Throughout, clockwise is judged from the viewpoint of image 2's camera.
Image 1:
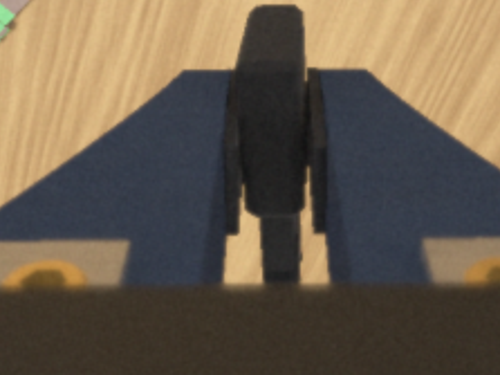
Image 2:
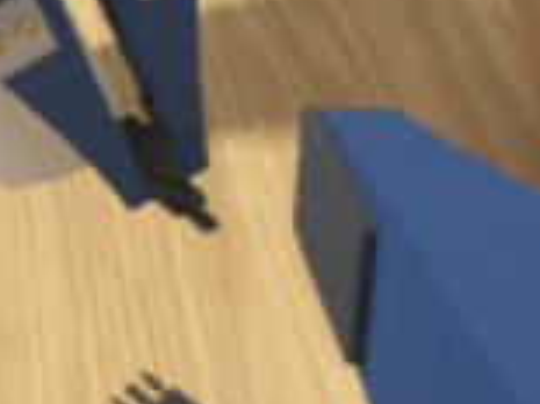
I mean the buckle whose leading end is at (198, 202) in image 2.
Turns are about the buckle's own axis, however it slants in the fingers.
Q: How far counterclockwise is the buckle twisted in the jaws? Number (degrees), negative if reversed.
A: 3
